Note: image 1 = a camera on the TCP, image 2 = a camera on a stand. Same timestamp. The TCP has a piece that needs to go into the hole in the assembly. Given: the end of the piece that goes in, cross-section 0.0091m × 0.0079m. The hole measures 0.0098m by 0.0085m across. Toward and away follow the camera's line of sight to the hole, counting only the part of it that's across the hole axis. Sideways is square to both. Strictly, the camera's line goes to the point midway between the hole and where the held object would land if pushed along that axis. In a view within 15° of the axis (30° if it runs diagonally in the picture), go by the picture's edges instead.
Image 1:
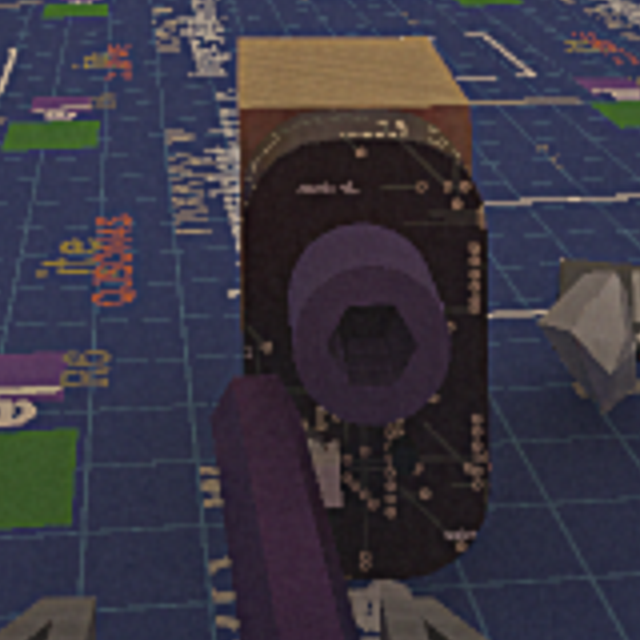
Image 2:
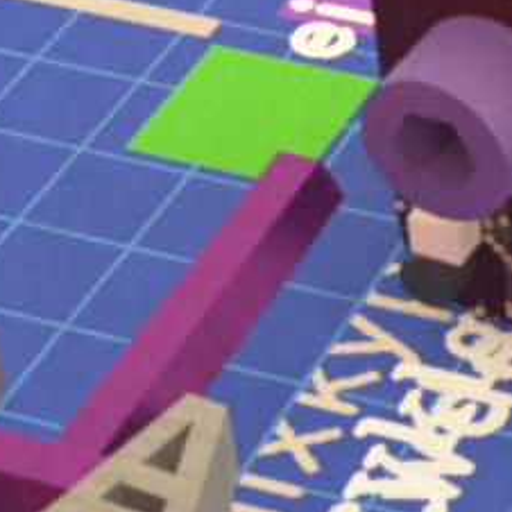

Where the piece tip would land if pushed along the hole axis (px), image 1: (254, 389)
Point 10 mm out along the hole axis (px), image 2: (383, 210)
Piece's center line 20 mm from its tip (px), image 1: (278, 531)
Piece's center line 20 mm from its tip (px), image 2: (213, 306)
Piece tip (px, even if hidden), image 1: (254, 412)
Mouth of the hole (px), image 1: (371, 345)
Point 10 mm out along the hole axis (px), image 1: (382, 393)
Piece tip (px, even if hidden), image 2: (306, 183)

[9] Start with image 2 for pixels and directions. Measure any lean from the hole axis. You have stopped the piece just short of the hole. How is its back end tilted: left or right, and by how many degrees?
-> Right, 4°

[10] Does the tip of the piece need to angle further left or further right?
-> Further right

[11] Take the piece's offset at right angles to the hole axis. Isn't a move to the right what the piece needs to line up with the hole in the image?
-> Yes

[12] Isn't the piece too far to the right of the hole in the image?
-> No
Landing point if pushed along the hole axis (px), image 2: (329, 157)
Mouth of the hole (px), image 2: (433, 152)

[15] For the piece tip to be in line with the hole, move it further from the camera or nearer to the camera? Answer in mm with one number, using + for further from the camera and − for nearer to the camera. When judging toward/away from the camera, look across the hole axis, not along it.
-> -11

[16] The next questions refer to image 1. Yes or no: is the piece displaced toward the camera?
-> No

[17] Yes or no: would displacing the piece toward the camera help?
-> Yes
